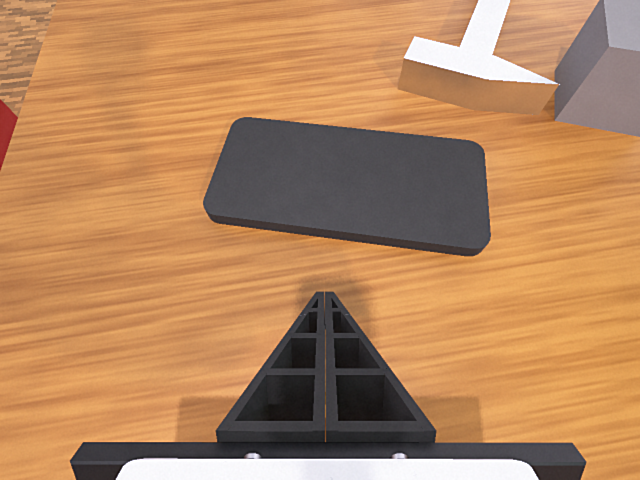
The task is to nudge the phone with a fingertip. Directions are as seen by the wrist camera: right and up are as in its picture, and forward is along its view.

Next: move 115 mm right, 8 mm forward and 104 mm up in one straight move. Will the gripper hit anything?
No.

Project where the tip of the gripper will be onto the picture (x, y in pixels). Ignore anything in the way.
(547, 94)

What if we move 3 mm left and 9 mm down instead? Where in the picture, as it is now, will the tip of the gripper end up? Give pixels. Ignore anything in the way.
(318, 314)
